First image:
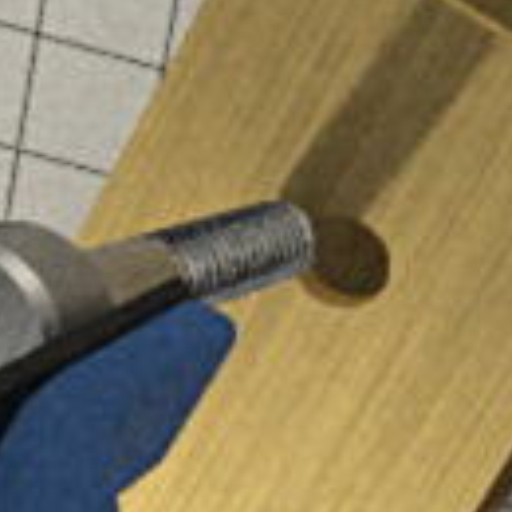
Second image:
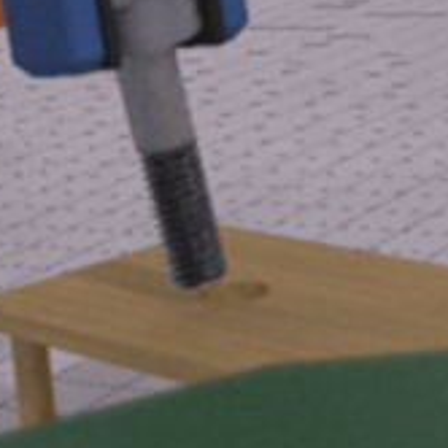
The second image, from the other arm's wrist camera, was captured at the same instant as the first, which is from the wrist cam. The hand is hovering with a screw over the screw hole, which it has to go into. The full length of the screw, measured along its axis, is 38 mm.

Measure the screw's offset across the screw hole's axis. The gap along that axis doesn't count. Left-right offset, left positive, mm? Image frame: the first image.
4 mm
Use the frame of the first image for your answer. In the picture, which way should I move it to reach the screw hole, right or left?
right
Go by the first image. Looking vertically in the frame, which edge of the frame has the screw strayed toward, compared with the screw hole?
The top edge
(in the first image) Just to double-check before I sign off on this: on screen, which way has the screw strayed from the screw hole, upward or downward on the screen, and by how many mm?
Upward, 3 mm
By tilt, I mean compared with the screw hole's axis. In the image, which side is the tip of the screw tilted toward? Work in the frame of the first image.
Right
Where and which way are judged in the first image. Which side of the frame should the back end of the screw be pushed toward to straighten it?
Right
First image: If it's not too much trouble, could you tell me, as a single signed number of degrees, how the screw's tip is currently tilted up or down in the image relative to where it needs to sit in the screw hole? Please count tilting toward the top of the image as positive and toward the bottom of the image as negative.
-6.1°
